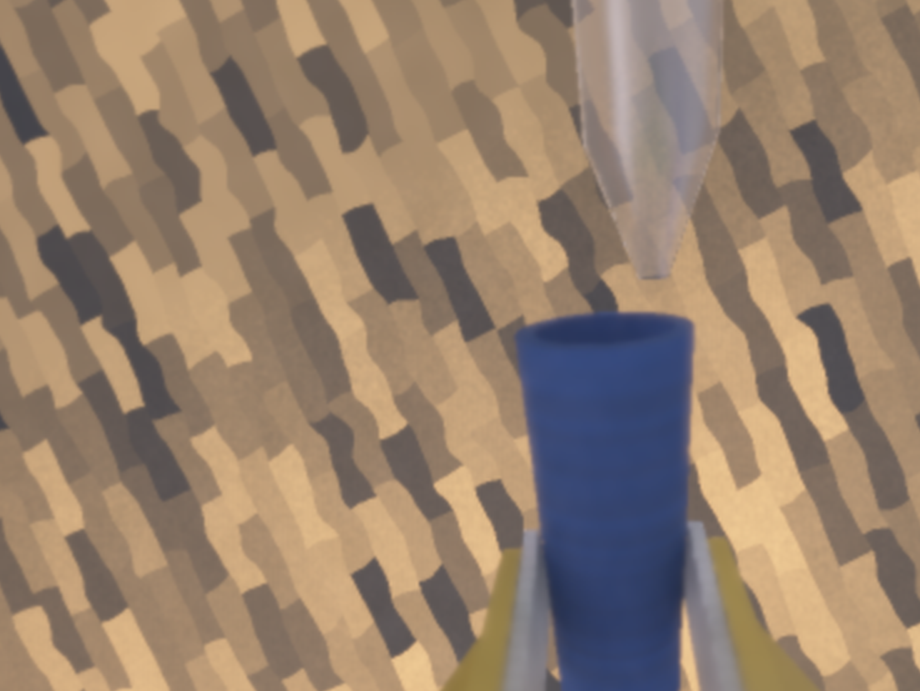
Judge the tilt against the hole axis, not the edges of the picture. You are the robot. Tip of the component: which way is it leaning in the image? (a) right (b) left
a
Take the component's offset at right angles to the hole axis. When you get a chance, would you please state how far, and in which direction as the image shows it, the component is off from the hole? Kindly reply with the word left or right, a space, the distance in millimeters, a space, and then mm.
right 4.4 mm
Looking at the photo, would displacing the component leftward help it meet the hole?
Yes
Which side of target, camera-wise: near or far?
Far.
